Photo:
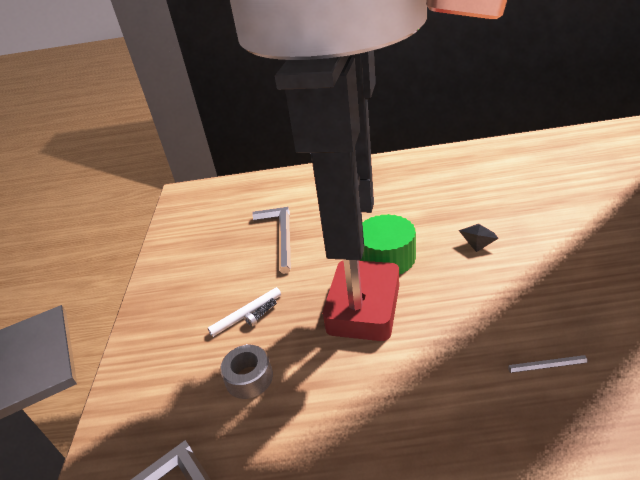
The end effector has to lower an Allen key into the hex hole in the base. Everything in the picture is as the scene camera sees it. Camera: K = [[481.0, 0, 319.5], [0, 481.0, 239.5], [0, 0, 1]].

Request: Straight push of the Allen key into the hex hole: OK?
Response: Not yet. Move the Allen key 2.5 mm to the right and 8.9 mm away from the viewer. Then slide it straight in.
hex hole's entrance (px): (359, 296)
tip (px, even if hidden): (356, 305)
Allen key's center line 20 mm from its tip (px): (353, 283)
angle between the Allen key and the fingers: 0 degrees
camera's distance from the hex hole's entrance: 31.8 cm
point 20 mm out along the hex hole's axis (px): (356, 274)
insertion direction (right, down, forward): [0.12, 0.78, 0.61]
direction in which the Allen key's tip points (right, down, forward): [0.12, 0.78, 0.61]
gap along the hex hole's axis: 1.1 mm
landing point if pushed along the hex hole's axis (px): (356, 307)
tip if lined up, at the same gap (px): (358, 295)
